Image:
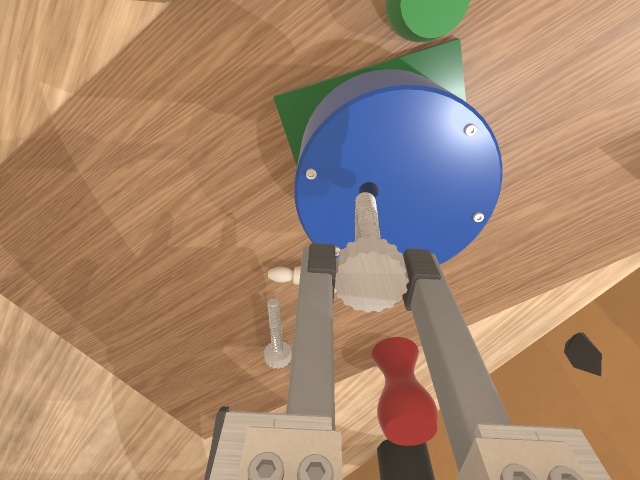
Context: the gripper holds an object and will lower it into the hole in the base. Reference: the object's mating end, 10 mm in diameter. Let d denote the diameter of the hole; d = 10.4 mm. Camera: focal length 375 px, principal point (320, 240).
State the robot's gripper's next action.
Tilt the object's tail end 3° to the right and 2° away from the viewer, pivoting on its tip. Move the object 2.6 mm to the right and 3.5 mm away from the viewer. Then guide it straight in.
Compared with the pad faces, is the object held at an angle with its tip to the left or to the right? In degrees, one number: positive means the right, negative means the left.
4
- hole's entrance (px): (368, 191)
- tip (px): (365, 201)
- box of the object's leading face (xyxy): [355, 192, 375, 210]
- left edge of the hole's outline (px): (358, 194)
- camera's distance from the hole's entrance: 19.6 cm
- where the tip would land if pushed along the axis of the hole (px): (362, 186)
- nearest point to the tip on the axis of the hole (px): (372, 206)
